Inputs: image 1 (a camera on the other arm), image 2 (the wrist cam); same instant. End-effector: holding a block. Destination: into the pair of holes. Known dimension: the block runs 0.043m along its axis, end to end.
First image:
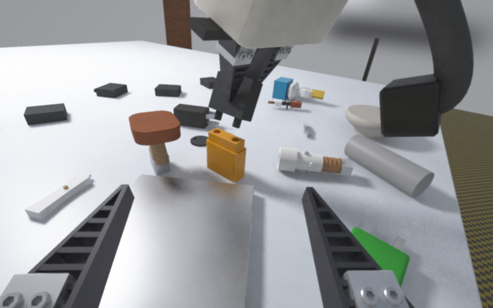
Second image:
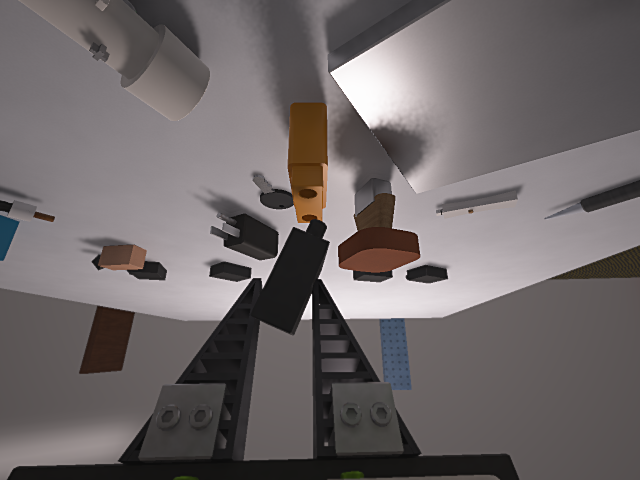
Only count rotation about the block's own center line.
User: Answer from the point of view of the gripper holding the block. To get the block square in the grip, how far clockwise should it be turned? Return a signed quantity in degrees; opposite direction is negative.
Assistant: 0
